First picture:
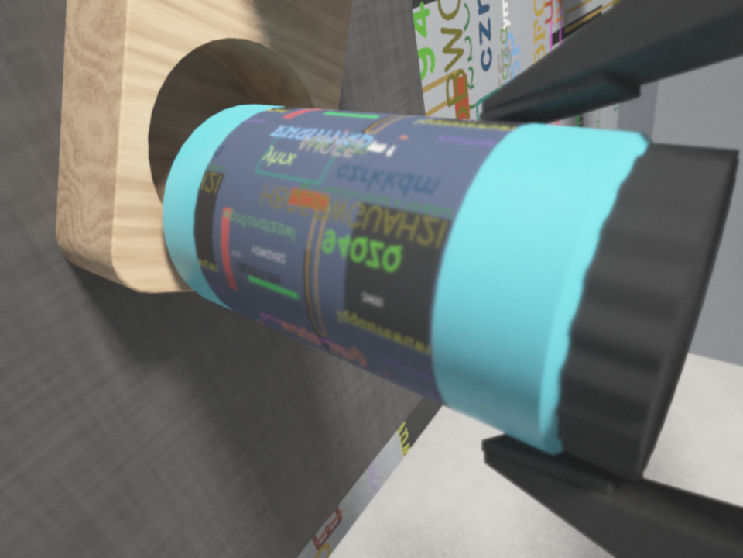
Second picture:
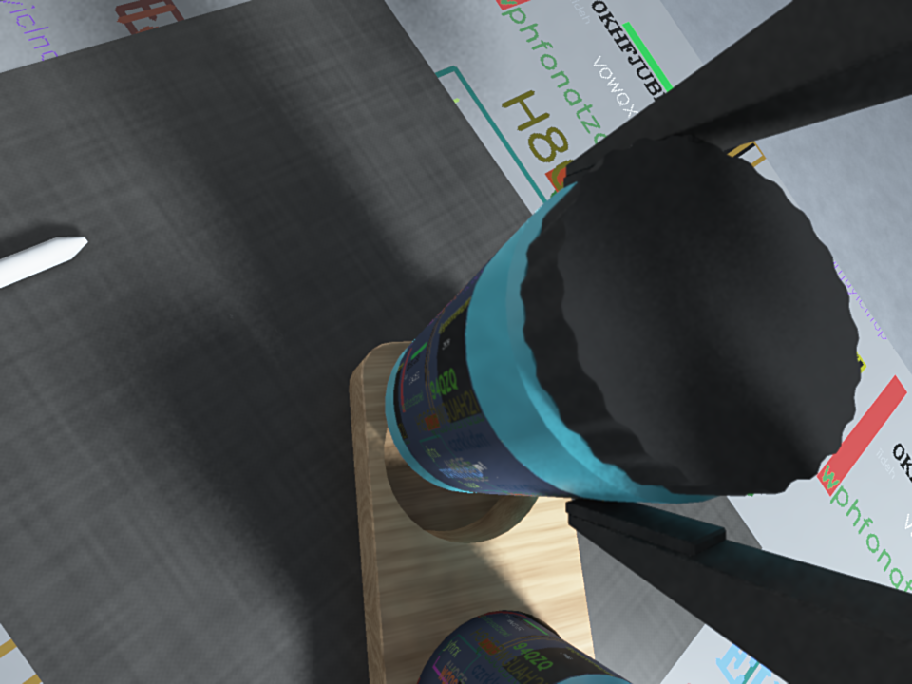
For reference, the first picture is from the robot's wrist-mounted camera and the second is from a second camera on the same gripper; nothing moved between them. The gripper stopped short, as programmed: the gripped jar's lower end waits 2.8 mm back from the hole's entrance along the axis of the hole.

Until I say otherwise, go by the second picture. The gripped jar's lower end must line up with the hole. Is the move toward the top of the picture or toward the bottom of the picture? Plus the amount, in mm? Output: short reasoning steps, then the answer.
Leading end at (466, 405), hole at (470, 450)
Gap along the axis ≈ 2.8 mm
Pushed straight in, it lands at (463, 406)
Its miss has a component of 44.4 px toward the top of the picture
Scale that way ≈ 2.72 px/mm
Offset = 44.4 / 2.72 = 16.3 mm
Answer: 16.3 mm down

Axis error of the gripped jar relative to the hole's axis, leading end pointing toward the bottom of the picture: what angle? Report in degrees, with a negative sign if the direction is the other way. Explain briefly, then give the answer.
Leading end at (466, 405)
50 mm back along its center line: (526, 381)
If it were straight, that would be at (527, 388)
The difference has a component of 7.3 px toward the top of the picture
At about 3.59 px/mm, that's 7.3 / 3.59 = 2.0 mm
Its tail end leans asin(2.0 / 50) = 2° that way, so its leading end points toward the bottom of the picture
Answer: +2

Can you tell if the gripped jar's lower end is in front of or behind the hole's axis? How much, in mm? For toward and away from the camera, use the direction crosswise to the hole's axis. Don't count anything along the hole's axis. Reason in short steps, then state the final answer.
The second picture: leading end at (466, 405), hole at (470, 450)
The first picture: leading end at (251, 209), hole at (248, 154)
Let g be the gap along the axis, d the offset away from the second picture's camera, and s the offset downward in the second picture
s ≈ -16.3 mm
In the second picture it looks -1.0 mm out along the axis: 0.35 g + 0.93 d + 0.11 s = -1.0
In the first picture it looks 1.5 mm out along the axis: 0.63 g - 0.78 d + 0.02 s = 1.5
Solving: g = 2.7 mm, d = -0.2 mm
Answer: 0.2 mm in front
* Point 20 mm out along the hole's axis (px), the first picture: (294, 158)
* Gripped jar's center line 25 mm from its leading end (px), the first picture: (309, 223)
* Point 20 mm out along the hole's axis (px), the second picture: (491, 449)
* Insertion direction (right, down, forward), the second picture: [-0.32, 0.21, 0.92]
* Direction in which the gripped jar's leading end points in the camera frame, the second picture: [-0.32, 0.25, 0.91]
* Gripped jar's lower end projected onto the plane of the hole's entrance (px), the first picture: (245, 208)

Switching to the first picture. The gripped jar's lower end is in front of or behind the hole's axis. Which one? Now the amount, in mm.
0.9 mm behind

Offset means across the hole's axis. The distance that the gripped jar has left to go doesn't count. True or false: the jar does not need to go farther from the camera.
True
